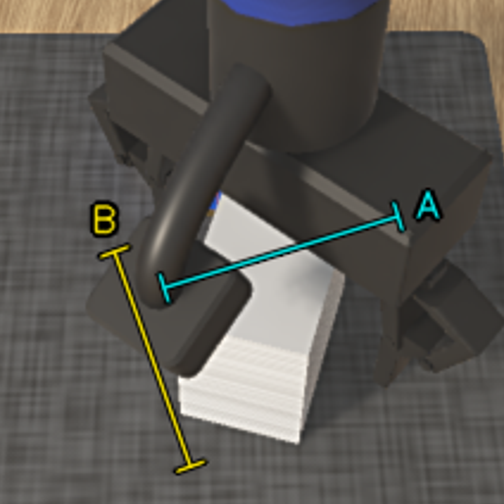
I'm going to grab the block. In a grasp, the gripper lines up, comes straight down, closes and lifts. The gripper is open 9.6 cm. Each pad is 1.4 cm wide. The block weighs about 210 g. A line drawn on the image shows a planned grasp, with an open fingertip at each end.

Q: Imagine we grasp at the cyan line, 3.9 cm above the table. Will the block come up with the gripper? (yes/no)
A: yes
